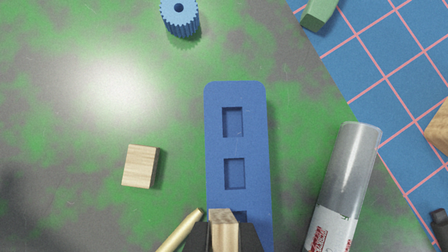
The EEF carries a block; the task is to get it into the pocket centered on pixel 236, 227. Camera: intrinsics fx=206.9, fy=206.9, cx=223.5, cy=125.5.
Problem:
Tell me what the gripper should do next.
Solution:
Swing the block's tail end 5° left and 2° away from the camera, pivoting on its tip. Roll it 3° counterclockwise, as seen from its tail end. Move the block 8 mm right and 4 mm away from the camera. Then guide it straight in.
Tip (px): [218, 224]
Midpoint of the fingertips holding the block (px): [223, 228]
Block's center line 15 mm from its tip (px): [223, 237]
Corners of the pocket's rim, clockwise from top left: [225, 211], [246, 210], [248, 243], [226, 244]
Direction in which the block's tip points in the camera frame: [-0.13, 0.13, 0.98]
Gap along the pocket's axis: 2 mm
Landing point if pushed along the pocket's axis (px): [218, 223]
